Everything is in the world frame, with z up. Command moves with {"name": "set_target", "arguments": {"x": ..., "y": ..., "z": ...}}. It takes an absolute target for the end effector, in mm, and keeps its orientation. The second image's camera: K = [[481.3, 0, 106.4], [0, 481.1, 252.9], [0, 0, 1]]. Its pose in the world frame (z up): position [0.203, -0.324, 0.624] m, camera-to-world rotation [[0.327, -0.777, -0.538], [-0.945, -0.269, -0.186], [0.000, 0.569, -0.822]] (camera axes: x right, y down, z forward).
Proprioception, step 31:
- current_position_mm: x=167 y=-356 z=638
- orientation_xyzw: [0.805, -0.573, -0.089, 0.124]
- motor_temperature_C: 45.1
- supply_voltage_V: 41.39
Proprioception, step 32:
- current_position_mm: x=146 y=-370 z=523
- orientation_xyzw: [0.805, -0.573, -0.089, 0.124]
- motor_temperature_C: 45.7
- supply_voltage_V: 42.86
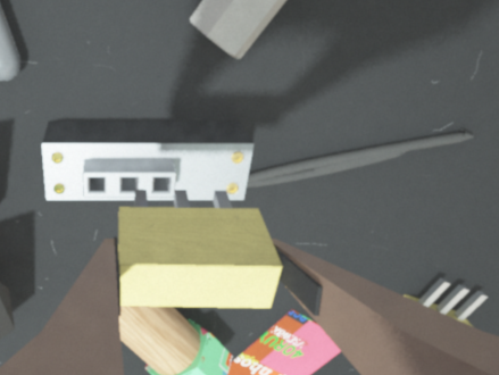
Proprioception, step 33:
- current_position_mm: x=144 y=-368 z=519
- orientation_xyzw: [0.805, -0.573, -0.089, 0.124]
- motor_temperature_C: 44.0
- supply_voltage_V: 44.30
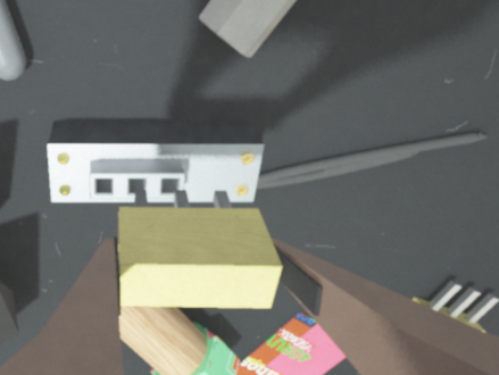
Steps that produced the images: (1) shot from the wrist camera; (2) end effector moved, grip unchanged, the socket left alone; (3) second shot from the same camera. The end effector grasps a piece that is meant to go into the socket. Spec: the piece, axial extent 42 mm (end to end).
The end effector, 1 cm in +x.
{"name": "set_target", "arguments": {"x": 154, "y": -368, "z": 519}}
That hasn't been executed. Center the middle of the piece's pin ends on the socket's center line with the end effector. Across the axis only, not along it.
{"name": "set_target", "arguments": {"x": 130, "y": -361, "z": 519}}
